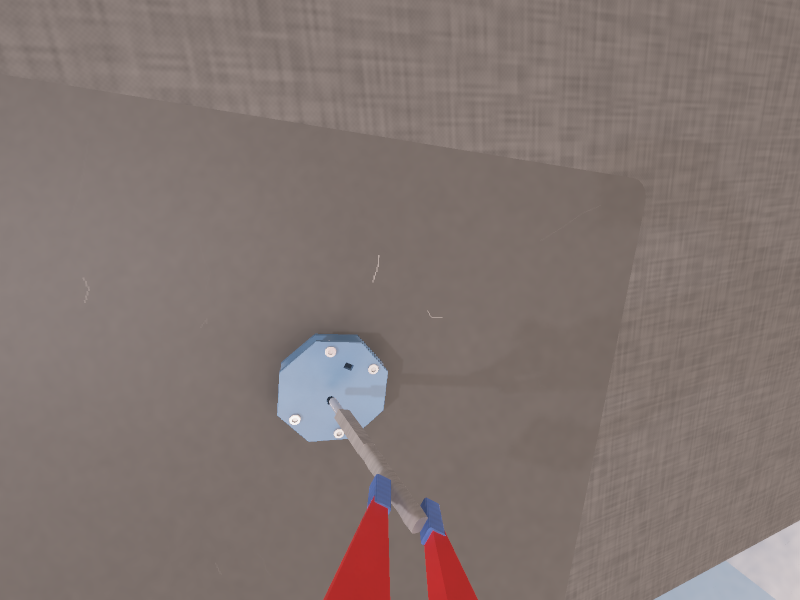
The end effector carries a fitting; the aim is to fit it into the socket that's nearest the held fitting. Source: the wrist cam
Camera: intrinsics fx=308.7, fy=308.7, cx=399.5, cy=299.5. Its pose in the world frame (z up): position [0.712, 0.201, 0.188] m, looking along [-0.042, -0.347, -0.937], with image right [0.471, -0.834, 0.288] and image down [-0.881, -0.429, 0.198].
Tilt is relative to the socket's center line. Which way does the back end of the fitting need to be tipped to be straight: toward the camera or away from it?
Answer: The back end needs to be tipped toward the camera.
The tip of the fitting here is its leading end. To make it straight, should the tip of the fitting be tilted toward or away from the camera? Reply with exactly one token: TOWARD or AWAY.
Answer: AWAY
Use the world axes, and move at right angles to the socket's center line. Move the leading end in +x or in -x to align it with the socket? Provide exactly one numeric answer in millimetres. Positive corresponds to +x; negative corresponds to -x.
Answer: -5
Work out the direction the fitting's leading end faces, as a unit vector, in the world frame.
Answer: [-0.02, 0.34, -0.94]
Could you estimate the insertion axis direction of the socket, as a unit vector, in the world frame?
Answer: [0.00, 0.00, -1.00]
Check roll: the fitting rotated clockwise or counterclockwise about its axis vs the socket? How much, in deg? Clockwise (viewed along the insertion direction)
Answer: Hard to tell from this view: somewhere between 20 degrees clockwise and 12 degrees counterclockwise. A closer look or another angle would help.
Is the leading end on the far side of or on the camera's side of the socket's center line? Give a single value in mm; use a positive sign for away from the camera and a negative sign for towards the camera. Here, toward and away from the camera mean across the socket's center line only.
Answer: -5
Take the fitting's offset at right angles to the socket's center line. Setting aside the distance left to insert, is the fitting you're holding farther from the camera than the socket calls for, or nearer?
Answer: Nearer
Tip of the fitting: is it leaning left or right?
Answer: Left.
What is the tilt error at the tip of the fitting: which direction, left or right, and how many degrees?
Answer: Left, 17°
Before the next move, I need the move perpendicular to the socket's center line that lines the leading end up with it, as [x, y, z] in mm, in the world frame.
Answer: [-4.8, -2.3, 0.0]
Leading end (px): [332, 400]
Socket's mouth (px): [330, 400]
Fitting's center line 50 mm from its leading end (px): [378, 465]
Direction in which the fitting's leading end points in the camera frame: [-0.56, -0.32, 0.76]
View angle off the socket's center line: 29 degrees
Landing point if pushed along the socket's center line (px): [331, 391]
